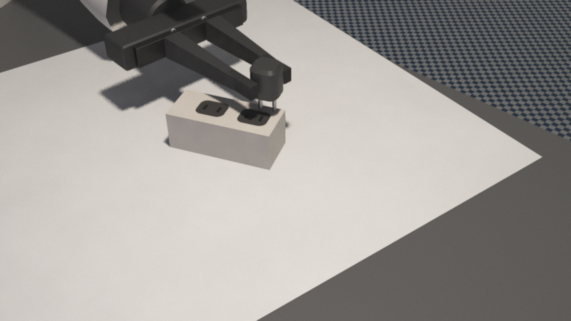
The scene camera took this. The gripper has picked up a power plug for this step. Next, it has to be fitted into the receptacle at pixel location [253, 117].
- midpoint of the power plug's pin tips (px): (267, 109)
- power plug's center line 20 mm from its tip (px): (267, 89)
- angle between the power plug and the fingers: 89.8°
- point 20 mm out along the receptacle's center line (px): (253, 97)
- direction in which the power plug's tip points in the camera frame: [0.00, 0.77, 0.64]
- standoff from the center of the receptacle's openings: 1 mm
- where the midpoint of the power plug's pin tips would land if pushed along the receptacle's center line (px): (267, 109)

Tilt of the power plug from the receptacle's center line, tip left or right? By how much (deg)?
right, 0.2°

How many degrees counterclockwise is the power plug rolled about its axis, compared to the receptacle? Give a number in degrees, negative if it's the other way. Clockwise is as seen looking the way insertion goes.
0.0

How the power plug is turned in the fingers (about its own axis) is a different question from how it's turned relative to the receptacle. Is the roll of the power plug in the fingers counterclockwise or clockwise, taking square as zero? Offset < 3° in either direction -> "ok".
counterclockwise

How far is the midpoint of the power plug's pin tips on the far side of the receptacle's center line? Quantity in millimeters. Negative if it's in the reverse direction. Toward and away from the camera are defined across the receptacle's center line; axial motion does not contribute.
10

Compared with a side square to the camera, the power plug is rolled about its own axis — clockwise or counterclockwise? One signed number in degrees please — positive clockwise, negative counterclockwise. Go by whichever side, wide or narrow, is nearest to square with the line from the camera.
21.6
